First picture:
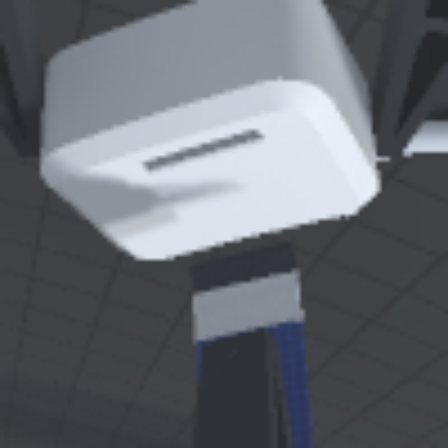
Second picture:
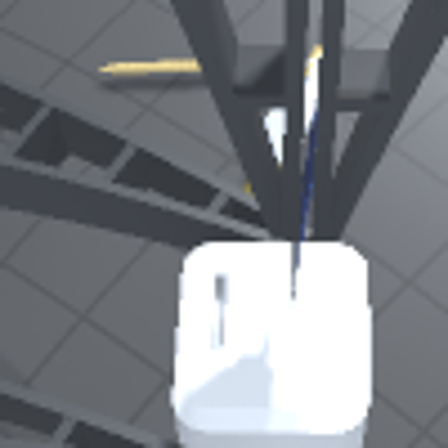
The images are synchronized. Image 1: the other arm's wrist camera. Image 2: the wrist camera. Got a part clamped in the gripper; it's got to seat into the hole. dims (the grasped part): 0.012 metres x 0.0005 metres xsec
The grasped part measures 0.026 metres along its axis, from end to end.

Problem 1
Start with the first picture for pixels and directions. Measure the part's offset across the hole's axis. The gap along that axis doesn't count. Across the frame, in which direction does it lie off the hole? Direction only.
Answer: right
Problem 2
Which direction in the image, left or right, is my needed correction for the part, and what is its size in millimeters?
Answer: Left, 4.1 mm
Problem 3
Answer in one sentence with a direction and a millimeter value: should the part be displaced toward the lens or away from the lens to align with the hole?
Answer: It should be displaced 8.8 mm toward the lens.
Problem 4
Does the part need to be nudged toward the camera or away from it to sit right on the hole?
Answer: Toward it
